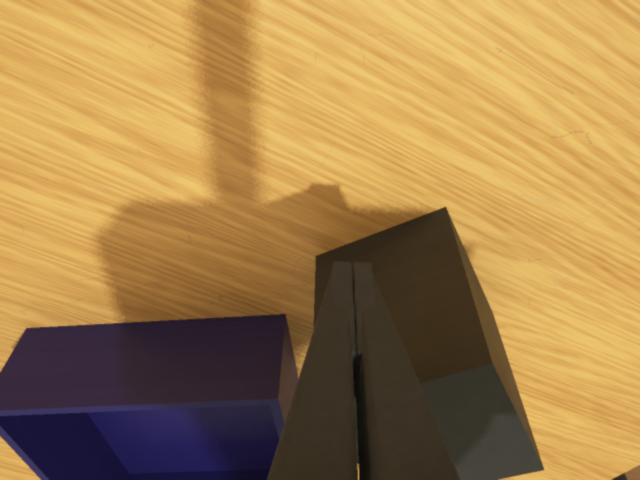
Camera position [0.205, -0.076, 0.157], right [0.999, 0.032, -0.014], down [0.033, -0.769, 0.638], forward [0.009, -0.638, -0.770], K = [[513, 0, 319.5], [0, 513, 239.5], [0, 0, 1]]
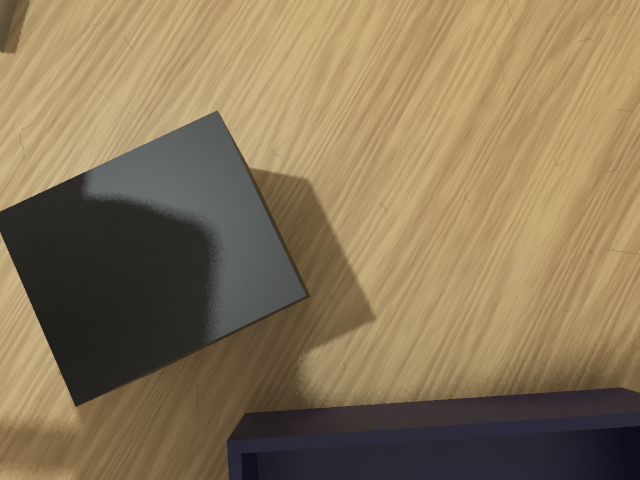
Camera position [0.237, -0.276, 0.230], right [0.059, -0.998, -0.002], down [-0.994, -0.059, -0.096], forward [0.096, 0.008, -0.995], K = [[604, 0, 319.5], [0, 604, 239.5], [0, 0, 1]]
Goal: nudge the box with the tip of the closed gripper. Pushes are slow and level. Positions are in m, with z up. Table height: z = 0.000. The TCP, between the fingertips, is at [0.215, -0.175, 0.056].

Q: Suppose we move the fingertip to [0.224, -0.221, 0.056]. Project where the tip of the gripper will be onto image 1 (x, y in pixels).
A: [366, 383]

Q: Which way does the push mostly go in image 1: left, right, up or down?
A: down

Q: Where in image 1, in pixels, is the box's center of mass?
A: [419, 353]

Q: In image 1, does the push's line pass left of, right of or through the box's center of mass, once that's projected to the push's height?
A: Left of it

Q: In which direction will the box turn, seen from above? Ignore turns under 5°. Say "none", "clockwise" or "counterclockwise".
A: counterclockwise
